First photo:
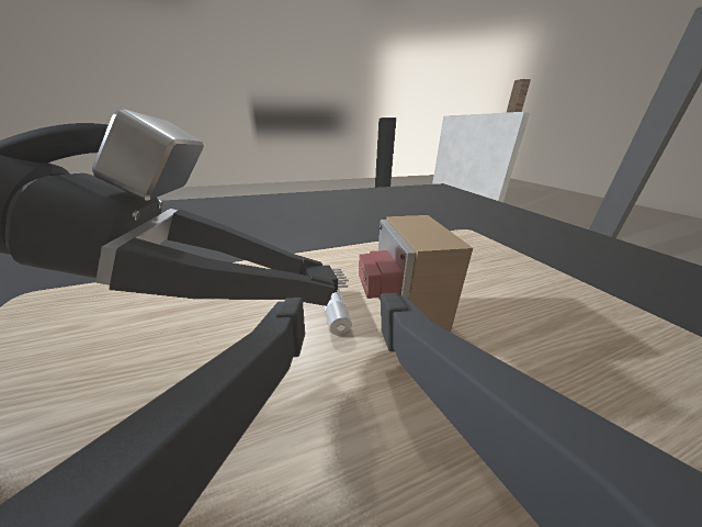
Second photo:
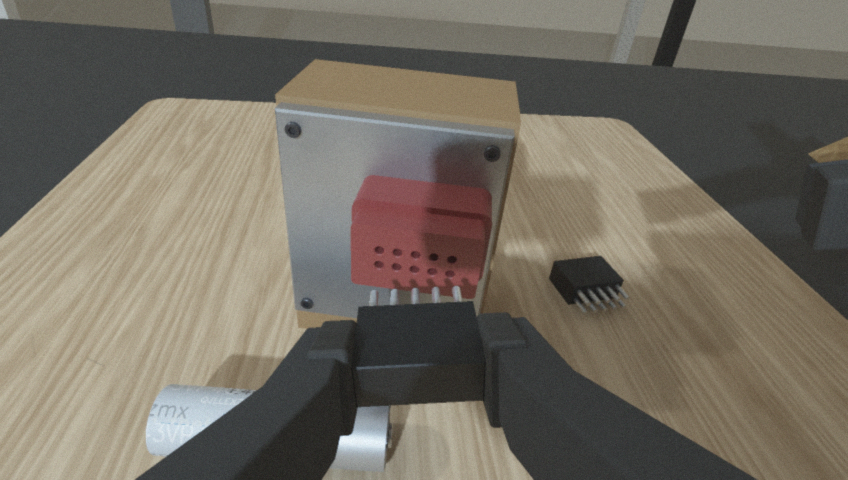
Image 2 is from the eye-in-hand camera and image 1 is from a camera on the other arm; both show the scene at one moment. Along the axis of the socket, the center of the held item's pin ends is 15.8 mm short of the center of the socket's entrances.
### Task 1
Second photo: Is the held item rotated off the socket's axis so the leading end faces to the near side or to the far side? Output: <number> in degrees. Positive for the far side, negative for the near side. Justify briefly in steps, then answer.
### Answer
Leading end at (415, 299)
20 mm back along its center line: (418, 355)
If it were straight, that would be at (404, 360)
The difference has a component of 6.5 px to the near side
At about 3.14 px/mm, that's 6.5 / 3.14 = 2.1 mm
Its tail end leans asin(2.1 / 20) = 6° that way, so its leading end points to the far side
Answer: 6
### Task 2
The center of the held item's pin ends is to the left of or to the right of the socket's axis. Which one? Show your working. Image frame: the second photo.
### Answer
Leading end at (415, 299), socket at (414, 262)
Gap along the axis ≈ 15.8 mm
Pushed straight in, it lands at (422, 261)
Its miss has a component of 7.5 px right
Scale that way ≈ 3.59 px/mm
Offset = 7.5 / 3.59 = 2.1 mm
Answer: Right
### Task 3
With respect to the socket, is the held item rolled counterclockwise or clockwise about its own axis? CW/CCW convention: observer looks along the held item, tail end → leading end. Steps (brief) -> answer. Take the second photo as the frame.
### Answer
Across its leading end, its midline runs from (371, 301) to (459, 297)
Matched to the socket, that would run from (371, 297) to (459, 301)
So it's rolled about 6° counterclockwise
Answer: Counterclockwise
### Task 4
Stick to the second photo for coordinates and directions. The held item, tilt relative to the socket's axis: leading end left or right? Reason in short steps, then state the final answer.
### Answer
Leading end at (415, 299)
20 mm back along its center line: (418, 355)
If it were straight, that would be at (404, 360)
The difference has a component of 12.7 px right
At about 4.61 px/mm, that's 12.7 / 4.61 = 2.8 mm
Its tail end leans asin(2.8 / 20) = 8° that way, so its leading end points left
Answer: Left
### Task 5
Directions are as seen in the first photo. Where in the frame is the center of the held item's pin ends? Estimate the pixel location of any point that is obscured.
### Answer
(344, 277)
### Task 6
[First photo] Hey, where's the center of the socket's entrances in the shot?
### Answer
(363, 275)
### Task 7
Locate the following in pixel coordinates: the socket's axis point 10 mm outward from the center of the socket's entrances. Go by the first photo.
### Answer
(350, 276)
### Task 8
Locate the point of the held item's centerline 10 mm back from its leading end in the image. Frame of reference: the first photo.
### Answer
(331, 278)
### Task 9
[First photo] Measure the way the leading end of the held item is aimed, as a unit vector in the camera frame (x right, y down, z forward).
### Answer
[0.95, -0.04, 0.30]
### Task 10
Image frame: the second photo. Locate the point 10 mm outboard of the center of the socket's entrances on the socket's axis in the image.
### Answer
(410, 285)
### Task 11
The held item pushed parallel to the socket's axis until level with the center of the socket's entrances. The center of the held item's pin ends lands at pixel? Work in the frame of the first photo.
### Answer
(363, 275)
